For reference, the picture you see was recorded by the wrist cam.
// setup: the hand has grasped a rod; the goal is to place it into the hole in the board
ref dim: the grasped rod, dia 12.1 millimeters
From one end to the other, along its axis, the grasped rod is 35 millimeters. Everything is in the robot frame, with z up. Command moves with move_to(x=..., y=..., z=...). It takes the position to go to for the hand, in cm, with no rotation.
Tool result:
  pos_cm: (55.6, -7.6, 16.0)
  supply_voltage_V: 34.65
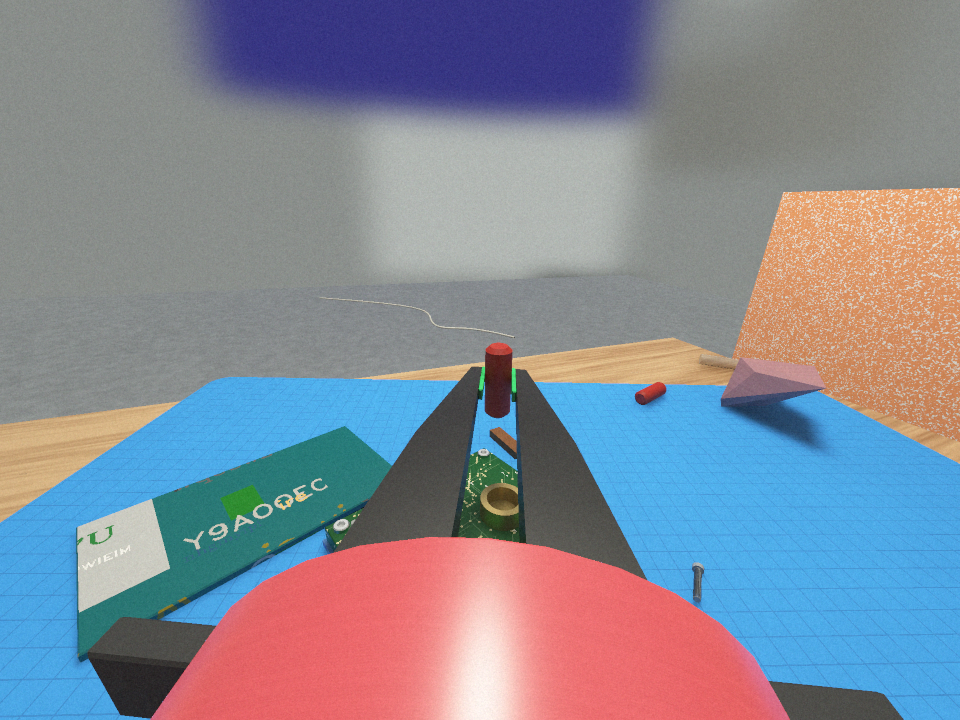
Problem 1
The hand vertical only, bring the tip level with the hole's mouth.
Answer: move_to(x=55.6, y=-7.6, z=12.5)
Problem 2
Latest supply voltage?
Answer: 34.65 V
